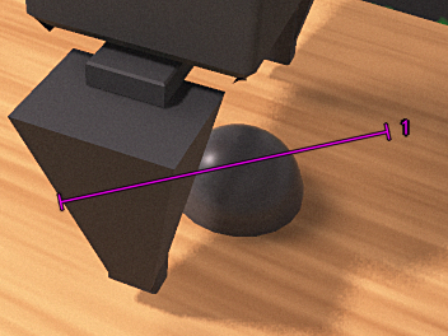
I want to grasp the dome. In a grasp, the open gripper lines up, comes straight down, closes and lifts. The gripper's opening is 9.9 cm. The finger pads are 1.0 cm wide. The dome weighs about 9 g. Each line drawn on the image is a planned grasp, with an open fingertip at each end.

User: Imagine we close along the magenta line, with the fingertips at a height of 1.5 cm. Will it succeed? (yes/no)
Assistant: no
